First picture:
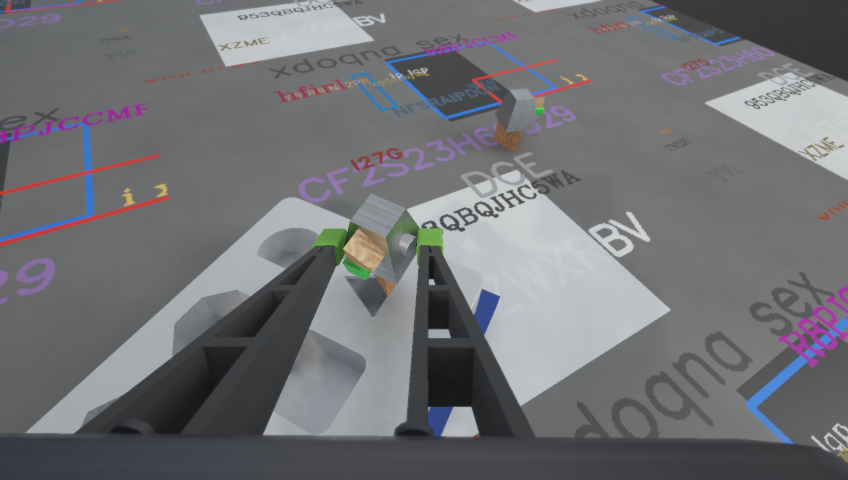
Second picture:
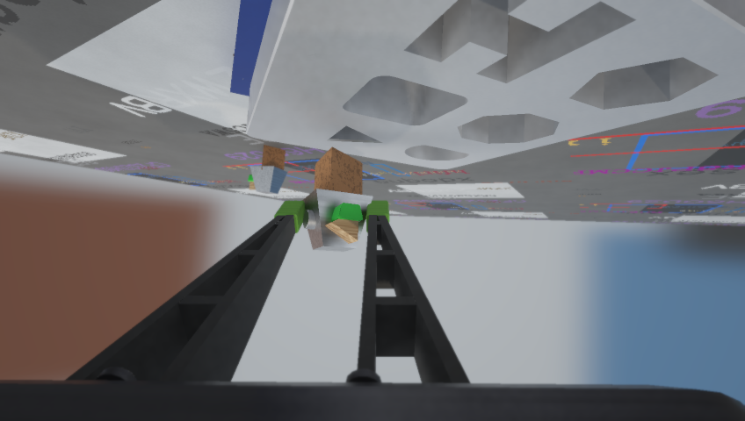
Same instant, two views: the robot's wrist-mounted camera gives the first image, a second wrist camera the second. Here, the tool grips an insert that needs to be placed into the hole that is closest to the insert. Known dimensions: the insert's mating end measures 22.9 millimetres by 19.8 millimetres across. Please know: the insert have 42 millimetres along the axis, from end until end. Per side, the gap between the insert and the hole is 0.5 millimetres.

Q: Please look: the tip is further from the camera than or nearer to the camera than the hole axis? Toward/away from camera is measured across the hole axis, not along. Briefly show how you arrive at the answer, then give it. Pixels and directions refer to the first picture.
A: The first picture: tip at (388, 271), hole at (373, 289)
The second picture: tip at (336, 157), hole at (352, 137)
Let g be the gap along the axis, d the offset away from the first picture's camera, and s the offset to the right in the first picture
s ≈ 7.3 mm
In the first picture it looks 7.6 mm out along the axis: 0.56 g + 0.82 d - 0.03 s = 7.6
In the second picture it looks 9.9 mm out along the axis: 0.96 g + 0.27 d + 0.06 s = 9.9
Solving: g = 8.9 mm, d = 3.5 mm
Answer: further

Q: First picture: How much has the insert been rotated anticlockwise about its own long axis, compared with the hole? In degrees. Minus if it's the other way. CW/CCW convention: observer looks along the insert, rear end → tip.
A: -2

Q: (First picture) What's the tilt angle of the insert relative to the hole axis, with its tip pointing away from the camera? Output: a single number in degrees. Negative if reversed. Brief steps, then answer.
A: If it were straight, the insert would be seen about 37° from end-on
It's seen about 29° from end-on
Its rear end leans 37 - 29 = 8° nearer to the camera, so its tip points further from the camera
Answer: +8
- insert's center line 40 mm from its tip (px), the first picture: (378, 218)
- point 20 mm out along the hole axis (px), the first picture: (371, 262)
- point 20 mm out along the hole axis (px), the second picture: (348, 180)
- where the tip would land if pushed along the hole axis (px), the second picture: (338, 138)
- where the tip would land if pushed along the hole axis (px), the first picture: (389, 282)

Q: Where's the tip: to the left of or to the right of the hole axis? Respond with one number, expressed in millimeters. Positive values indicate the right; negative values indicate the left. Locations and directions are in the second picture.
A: -6.3

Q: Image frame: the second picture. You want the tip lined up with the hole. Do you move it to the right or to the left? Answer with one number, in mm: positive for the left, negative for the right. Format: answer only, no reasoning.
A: -6.3
